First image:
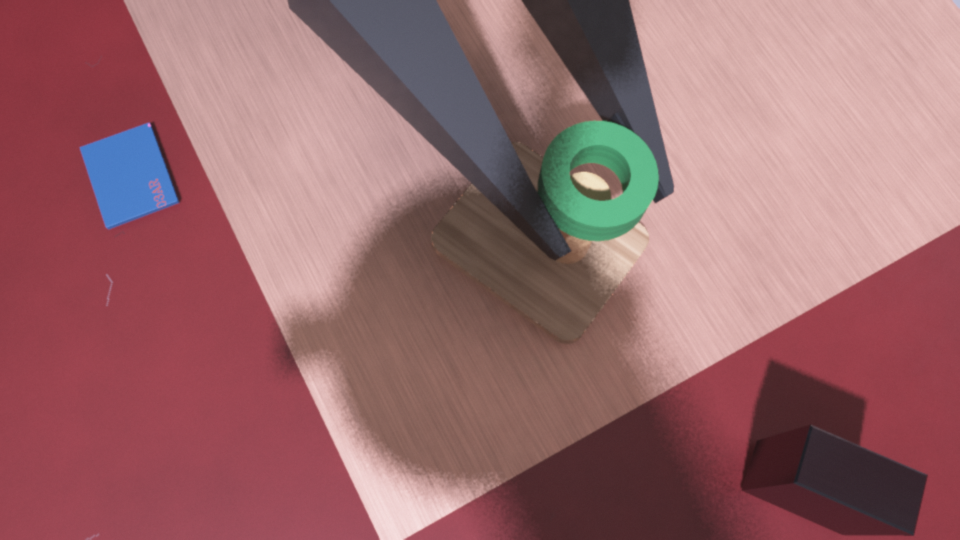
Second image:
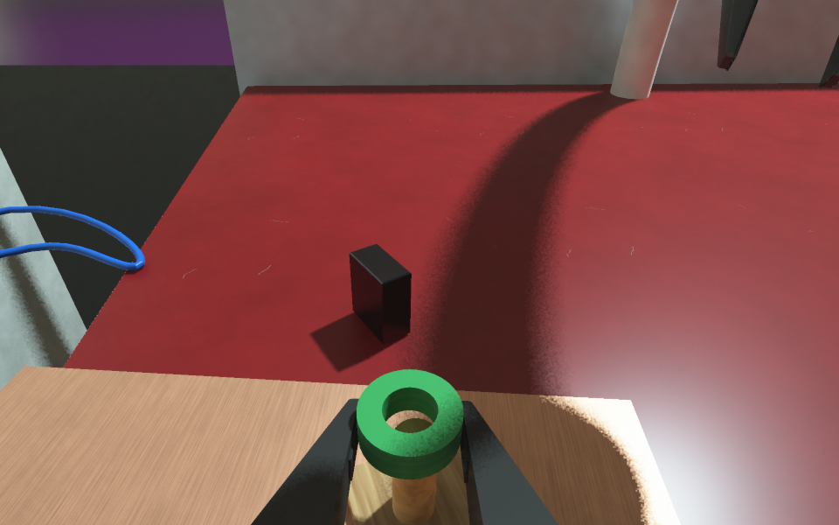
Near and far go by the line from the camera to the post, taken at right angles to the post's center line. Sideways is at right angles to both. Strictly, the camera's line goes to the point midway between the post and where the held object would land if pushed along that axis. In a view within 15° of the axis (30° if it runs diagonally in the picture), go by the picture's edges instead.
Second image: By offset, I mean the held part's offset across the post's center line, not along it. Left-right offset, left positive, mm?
2.0 mm
